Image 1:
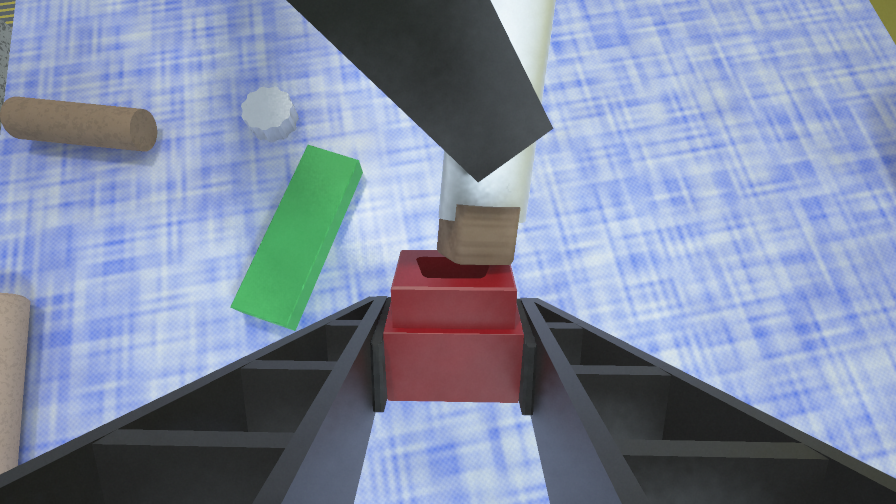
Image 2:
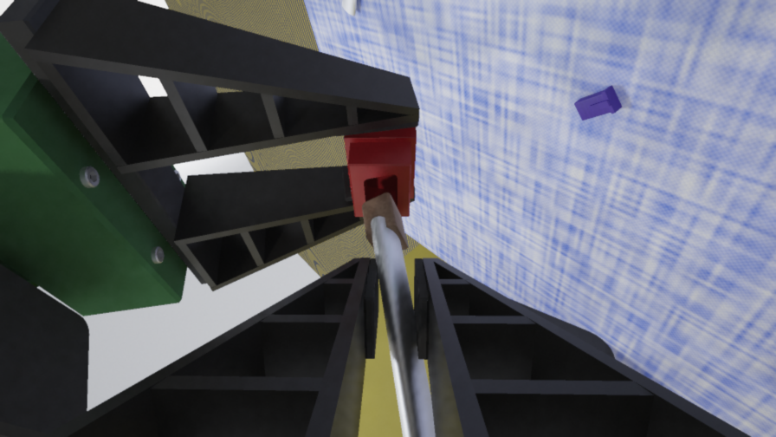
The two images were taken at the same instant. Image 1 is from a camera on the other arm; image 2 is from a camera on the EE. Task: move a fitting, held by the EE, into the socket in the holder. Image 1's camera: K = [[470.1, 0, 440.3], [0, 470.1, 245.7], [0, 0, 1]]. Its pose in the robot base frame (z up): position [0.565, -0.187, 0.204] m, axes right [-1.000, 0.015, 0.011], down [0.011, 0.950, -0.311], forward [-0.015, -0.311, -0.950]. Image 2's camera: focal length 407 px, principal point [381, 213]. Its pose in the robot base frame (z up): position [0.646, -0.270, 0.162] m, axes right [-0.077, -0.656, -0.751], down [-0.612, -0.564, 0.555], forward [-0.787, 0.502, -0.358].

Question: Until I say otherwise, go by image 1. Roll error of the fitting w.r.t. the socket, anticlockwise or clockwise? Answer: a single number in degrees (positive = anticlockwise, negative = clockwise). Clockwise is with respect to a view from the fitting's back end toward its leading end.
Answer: 15
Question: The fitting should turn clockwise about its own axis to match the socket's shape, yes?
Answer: yes
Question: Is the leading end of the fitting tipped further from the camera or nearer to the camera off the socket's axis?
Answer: nearer
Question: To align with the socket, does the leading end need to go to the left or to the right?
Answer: left
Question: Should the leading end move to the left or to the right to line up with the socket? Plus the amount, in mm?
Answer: 4.5 mm left
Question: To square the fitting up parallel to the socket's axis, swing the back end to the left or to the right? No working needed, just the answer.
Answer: left
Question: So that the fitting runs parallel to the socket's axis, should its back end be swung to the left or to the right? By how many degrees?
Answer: 5 deg left
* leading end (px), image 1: [478, 258]
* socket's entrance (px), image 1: [453, 267]
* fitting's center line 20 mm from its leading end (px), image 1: [490, 149]
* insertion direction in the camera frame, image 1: [0.00, 0.91, 0.41]
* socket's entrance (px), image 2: [380, 193]
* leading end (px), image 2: [381, 209]
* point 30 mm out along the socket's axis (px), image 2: [378, 293]
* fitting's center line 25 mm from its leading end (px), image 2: [396, 292]
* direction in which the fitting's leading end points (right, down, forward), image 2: [-0.15, -0.83, 0.54]
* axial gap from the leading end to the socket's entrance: 1.9 mm
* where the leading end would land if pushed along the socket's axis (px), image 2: [381, 203]
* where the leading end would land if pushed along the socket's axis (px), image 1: [478, 267]
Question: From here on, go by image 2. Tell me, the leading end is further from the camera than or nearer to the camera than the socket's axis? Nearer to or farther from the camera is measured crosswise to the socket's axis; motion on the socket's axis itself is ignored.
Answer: further
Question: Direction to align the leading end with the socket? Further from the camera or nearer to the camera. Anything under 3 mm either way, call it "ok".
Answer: nearer
